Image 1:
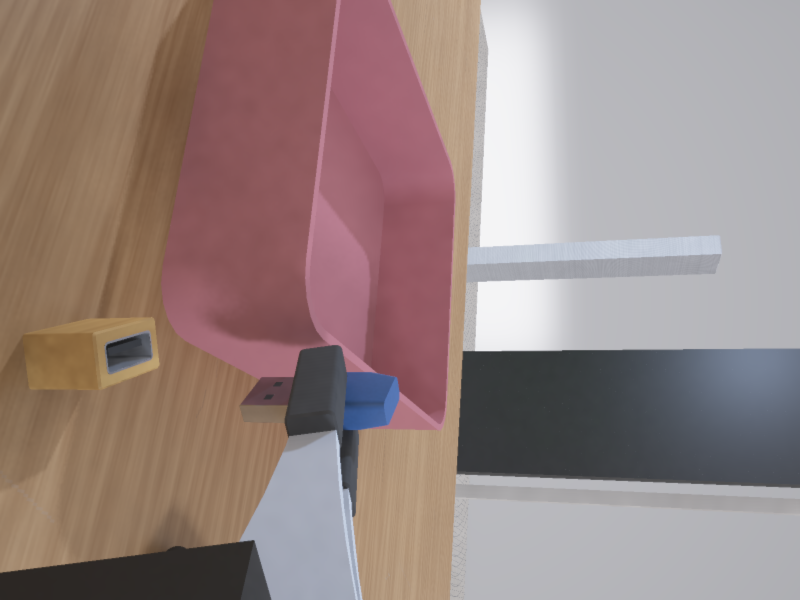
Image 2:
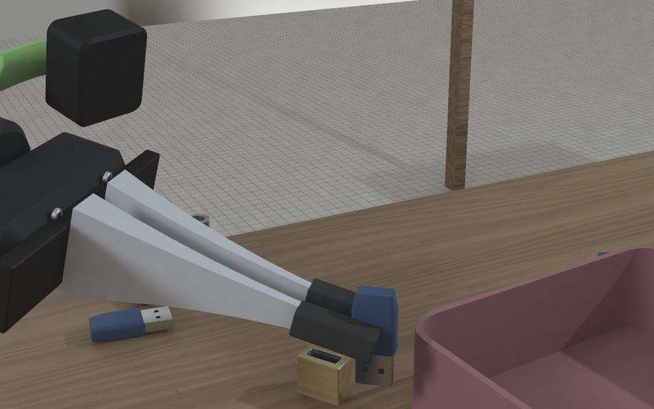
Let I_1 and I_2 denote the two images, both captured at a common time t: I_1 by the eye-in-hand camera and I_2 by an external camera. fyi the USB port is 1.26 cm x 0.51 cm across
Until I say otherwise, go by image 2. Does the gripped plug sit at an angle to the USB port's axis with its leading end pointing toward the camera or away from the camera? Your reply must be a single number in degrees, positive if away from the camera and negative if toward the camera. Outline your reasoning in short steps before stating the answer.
If it were straight, the gripped plug would be seen about 57° from end-on
It's seen about 57° from end-on
Its tail end leans 57 - 57 = 0°
So: 0

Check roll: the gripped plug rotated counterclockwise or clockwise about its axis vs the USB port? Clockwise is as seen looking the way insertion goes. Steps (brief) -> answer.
Across its leading end, its midline runs from [356, 379] to [392, 384]
Matched to the USB port, that would run from [358, 376] to [390, 387]
So it's rolled about 17° counterclockwise
So: counterclockwise

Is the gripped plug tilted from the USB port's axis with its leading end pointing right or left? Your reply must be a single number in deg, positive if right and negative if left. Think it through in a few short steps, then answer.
Leading end at [374, 381]
30 mm back along its center line: [375, 299]
If it were straight, that would be at [375, 299]
The difference has a component of 0.0 px left
At about 3.22 px/mm, that's 0.0 / 3.22 = 0.0 mm
Its tail end leans asin(0.0 / 30) = 0° that way
So: 0

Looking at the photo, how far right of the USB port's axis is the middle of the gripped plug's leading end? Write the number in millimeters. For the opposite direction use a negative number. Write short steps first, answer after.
Leading end at [374, 381], USB port at [324, 356]
Gap along the axis ≈ 8.2 mm
Pushed straight in, it lands at [374, 403]
Its miss has a component of 49.8 px right
Scale that way ≈ 2.93 px/mm
Offset = 49.8 / 2.93 = 17.0 mm
So: 17.0

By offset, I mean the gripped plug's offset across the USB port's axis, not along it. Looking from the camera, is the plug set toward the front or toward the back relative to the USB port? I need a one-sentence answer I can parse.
It is set toward the front.

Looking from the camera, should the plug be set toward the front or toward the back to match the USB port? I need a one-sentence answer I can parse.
It should be set toward the back.

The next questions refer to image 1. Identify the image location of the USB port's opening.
[129, 351]

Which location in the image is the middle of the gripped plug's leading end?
[252, 398]

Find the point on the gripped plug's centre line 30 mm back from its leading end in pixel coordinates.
[380, 400]

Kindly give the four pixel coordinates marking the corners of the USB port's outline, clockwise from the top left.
[105, 344], [149, 331], [151, 357], [108, 373]

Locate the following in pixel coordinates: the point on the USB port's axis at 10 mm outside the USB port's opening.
[177, 351]

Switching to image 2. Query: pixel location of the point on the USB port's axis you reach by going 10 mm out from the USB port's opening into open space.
[323, 331]

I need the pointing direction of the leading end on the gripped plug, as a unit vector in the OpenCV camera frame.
[0.01, 0.93, 0.37]

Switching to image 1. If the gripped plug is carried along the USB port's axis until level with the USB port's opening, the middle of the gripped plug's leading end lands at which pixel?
[219, 398]

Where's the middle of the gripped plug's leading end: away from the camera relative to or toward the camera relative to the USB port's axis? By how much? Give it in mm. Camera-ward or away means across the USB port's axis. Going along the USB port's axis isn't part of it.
away, 32.6 mm

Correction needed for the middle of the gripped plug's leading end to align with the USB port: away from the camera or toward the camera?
toward
